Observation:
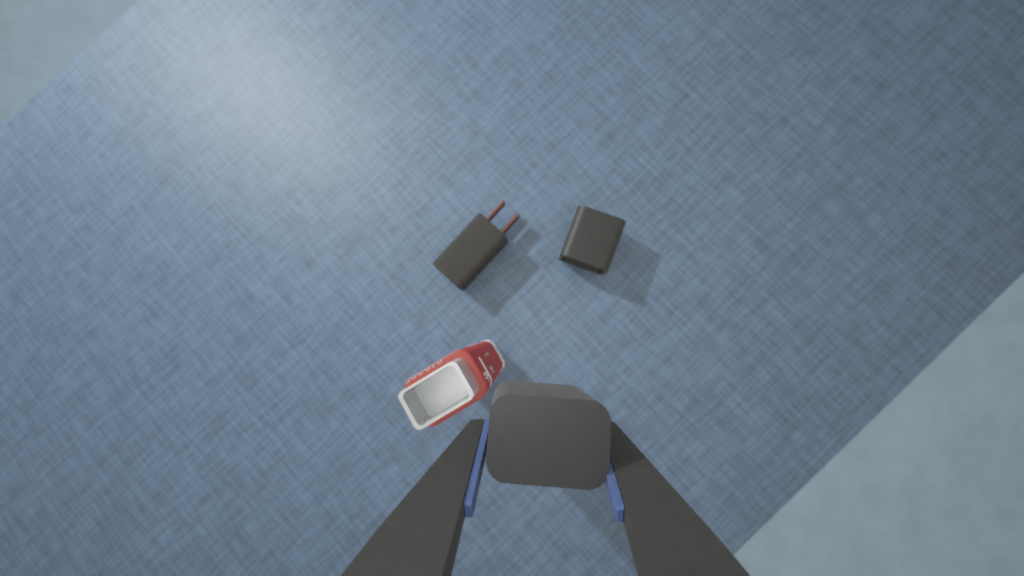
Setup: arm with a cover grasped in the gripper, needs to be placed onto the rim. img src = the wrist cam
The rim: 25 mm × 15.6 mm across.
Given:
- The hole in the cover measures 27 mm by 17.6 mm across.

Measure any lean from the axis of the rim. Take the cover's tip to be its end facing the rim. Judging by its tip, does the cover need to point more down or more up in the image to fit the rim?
up
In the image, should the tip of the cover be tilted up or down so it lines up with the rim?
up
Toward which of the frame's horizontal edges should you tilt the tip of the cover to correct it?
Toward the top edge
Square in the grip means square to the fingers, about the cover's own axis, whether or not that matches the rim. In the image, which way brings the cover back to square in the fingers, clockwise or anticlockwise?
anticlockwise
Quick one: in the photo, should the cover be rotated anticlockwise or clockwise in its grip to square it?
It should be rotated anticlockwise in its grip.
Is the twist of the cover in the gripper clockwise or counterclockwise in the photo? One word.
clockwise
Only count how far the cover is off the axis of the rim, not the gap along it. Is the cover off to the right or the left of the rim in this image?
The right
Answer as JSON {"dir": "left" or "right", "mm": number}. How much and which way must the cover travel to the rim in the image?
{"dir": "left", "mm": 37}
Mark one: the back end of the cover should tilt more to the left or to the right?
left
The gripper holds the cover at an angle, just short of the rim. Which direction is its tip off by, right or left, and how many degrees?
Left, 3.7 degrees
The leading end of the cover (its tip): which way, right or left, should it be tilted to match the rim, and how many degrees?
Right, 3.7°
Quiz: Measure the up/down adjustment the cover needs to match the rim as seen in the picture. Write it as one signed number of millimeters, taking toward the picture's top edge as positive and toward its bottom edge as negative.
+5 mm
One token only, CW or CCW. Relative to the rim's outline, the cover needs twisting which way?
CCW
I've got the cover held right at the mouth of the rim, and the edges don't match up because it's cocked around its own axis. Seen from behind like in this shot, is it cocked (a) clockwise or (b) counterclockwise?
a
